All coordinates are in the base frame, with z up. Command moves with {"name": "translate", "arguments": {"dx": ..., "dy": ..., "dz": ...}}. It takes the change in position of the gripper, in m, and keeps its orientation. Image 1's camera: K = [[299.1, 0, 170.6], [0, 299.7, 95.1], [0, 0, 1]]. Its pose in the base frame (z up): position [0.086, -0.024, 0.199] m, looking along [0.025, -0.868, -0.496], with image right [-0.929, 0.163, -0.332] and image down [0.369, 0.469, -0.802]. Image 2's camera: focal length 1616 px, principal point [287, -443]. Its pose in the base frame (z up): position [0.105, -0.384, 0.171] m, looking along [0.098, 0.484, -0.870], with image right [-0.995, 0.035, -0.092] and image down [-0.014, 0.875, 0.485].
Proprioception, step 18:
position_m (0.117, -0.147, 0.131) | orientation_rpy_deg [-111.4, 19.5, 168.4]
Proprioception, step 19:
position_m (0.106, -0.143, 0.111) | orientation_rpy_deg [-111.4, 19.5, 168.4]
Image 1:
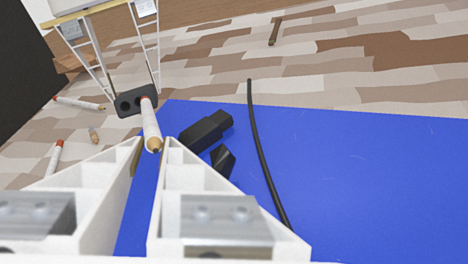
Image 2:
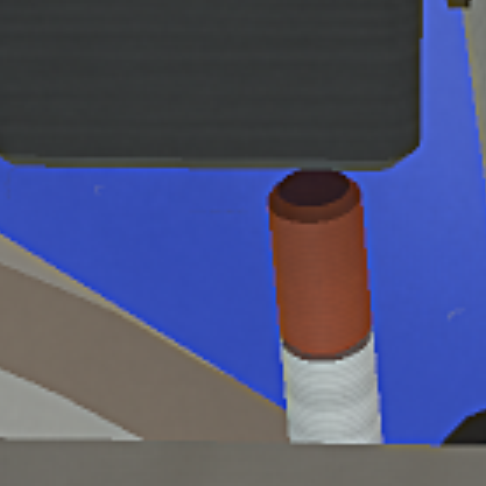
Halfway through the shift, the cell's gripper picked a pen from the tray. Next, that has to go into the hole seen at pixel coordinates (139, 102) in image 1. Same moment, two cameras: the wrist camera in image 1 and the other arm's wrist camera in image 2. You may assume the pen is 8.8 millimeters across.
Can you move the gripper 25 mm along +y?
{"name": "translate", "arguments": {"dx": 0.000, "dy": 0.025, "dz": 0.000}}
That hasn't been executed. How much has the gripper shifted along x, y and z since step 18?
(-0.011, 0.004, -0.020)
